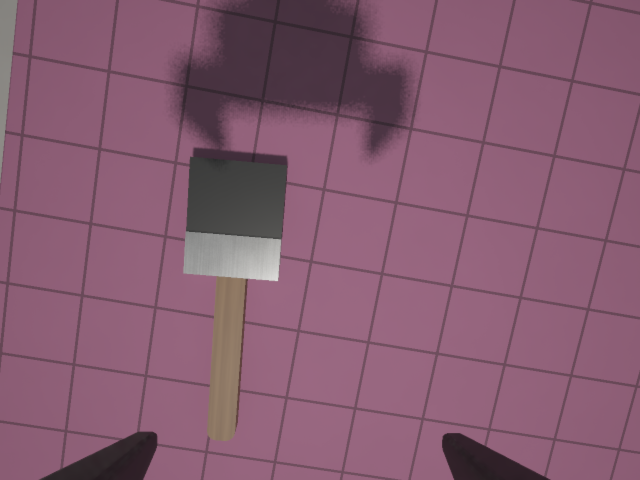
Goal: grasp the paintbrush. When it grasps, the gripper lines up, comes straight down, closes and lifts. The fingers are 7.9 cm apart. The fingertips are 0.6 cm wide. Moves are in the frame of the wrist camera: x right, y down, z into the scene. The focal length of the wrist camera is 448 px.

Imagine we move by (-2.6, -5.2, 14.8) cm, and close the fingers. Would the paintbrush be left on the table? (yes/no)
yes

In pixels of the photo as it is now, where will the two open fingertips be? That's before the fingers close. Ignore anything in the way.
(202, 245) and (332, 247)

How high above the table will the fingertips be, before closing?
1.6 cm

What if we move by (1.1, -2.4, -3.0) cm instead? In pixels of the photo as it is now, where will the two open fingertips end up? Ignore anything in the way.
(157, 387) and (532, 390)
